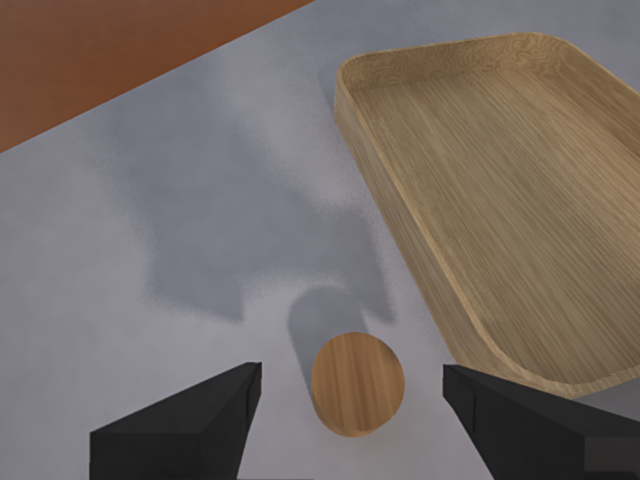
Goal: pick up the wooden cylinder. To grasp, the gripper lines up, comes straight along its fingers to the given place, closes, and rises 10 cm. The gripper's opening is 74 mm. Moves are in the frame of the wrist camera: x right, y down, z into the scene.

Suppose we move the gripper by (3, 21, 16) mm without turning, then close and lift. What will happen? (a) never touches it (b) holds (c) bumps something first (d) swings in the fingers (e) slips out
b

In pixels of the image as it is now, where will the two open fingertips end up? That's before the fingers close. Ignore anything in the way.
(274, 411) and (437, 412)

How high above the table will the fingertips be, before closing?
15 mm

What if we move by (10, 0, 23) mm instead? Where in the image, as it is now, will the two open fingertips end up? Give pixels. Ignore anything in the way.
(290, 358) and (446, 360)

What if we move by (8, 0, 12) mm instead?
(284, 366) and (450, 368)

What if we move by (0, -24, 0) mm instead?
(261, 319) and (442, 322)

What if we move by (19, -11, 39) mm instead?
(311, 326) and (453, 328)

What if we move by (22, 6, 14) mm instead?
(315, 378) and (479, 380)

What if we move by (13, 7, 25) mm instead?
(298, 371) and (451, 373)

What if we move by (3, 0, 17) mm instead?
(275, 363) and (437, 365)
